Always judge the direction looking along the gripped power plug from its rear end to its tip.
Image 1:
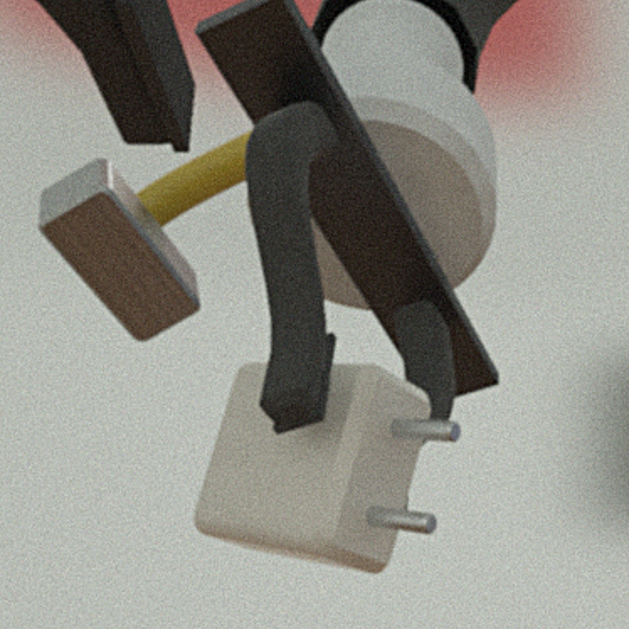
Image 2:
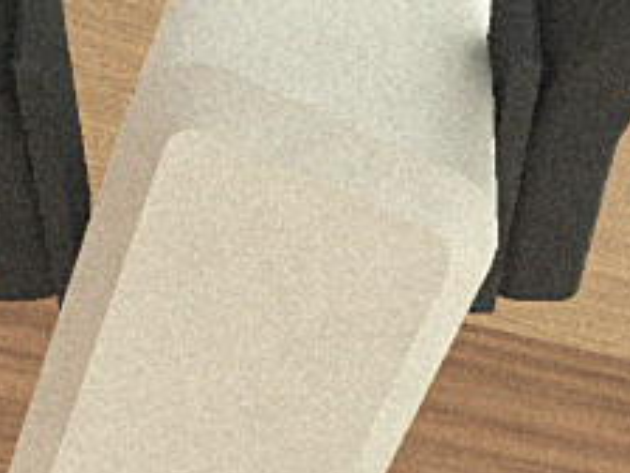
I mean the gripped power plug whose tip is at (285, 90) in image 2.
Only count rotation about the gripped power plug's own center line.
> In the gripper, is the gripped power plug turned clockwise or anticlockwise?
clockwise

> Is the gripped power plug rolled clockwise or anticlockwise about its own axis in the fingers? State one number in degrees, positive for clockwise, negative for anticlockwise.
22
